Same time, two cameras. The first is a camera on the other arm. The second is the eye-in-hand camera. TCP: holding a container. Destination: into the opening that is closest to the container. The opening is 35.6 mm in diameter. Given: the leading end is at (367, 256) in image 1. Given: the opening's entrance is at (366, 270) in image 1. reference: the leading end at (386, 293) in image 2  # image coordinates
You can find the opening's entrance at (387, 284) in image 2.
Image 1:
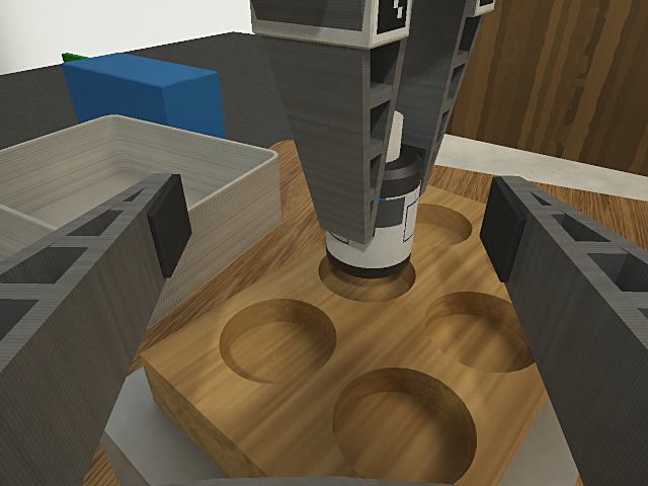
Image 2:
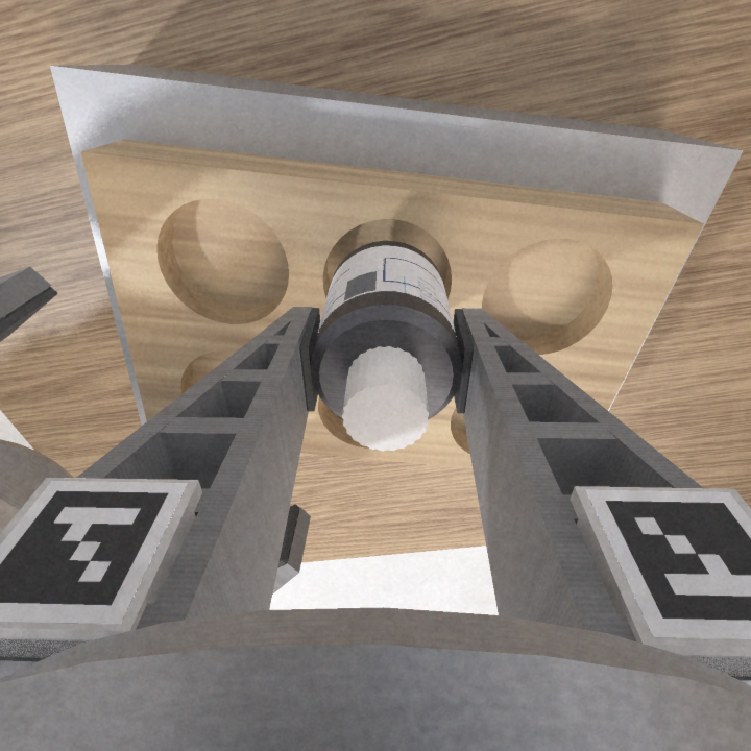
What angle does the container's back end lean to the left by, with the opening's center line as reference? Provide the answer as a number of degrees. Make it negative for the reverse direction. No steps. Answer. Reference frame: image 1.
0
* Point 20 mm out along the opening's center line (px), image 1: (370, 223)
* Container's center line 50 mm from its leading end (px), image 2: (385, 414)
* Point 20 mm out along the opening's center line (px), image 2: (386, 318)
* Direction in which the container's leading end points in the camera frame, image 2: [0.03, -0.57, 0.82]
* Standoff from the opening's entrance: 6.2 mm
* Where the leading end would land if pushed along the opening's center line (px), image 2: (387, 284)
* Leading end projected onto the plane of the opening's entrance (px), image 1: (366, 270)
